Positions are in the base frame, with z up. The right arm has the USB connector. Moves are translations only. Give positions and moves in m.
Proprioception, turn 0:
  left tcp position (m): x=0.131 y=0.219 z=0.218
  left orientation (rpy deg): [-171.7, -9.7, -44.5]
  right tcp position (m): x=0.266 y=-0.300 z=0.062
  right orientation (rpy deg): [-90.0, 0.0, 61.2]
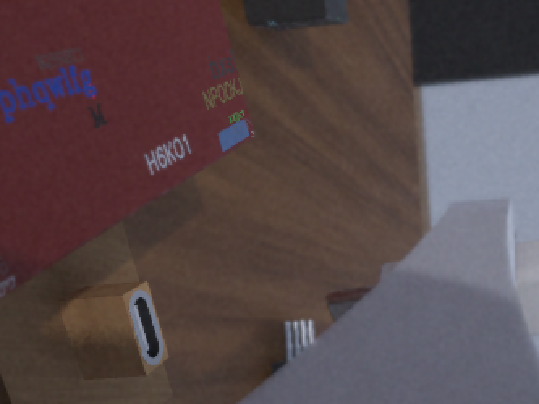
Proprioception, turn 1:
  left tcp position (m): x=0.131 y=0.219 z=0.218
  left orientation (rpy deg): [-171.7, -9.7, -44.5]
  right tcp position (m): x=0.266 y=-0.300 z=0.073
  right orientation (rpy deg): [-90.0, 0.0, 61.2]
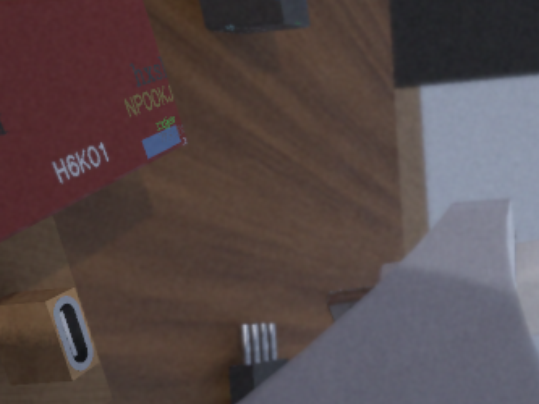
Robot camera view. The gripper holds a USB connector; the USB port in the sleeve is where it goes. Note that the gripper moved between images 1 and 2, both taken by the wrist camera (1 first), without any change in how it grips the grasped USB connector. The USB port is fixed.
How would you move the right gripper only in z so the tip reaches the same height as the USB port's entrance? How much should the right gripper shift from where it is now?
x=0.000 y=0.000 z=-0.039
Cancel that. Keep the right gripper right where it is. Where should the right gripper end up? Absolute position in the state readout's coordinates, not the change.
x=0.266 y=-0.300 z=0.073
